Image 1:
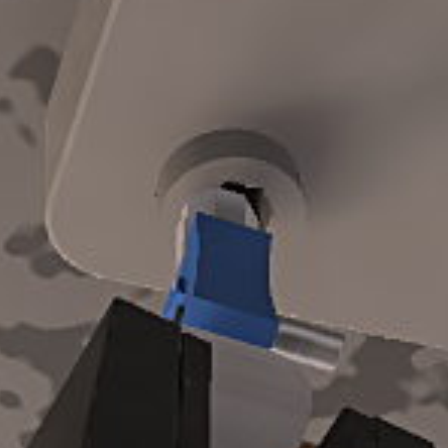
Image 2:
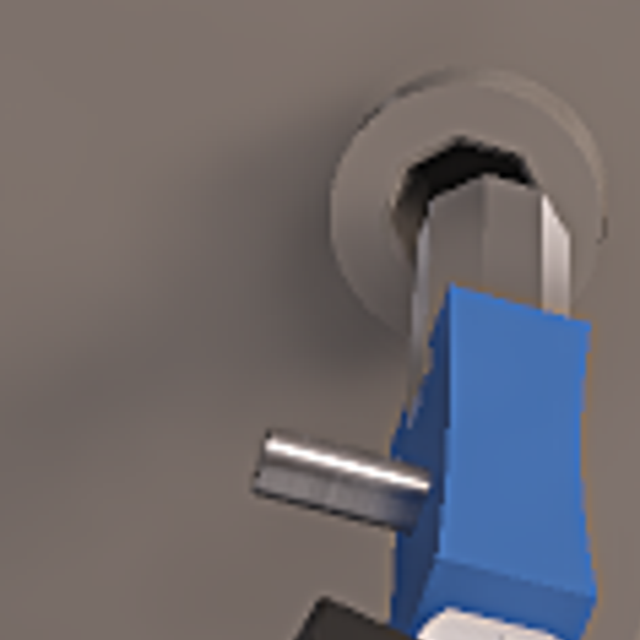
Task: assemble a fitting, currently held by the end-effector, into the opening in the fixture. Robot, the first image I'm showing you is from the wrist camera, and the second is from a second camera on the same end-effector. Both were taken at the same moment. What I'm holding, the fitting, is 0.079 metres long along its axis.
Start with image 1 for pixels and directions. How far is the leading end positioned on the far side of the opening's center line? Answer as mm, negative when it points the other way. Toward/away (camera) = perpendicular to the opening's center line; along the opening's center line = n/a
-1
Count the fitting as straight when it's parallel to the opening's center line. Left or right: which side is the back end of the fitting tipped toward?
Left
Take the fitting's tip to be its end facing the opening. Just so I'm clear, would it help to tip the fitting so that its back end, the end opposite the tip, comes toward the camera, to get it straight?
No
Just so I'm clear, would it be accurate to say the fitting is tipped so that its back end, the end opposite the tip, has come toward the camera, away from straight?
Yes
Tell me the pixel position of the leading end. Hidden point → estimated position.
(218, 223)
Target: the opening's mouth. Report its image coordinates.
(232, 218)
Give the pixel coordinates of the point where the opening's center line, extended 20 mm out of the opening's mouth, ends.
(250, 346)
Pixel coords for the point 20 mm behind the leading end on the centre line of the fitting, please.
(217, 292)
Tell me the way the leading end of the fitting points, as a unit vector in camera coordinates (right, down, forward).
[-0.01, -0.30, 0.95]
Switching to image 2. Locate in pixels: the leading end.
(492, 233)
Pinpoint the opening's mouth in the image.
(465, 219)
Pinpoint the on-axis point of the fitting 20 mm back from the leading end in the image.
(487, 445)
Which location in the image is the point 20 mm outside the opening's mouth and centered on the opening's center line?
(424, 311)
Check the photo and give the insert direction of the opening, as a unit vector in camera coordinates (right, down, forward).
[0.07, -0.28, 0.96]
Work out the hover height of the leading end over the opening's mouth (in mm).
1
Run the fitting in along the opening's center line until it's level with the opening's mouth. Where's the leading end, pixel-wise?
(494, 228)
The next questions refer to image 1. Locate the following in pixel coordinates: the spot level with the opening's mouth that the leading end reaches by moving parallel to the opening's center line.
(217, 215)
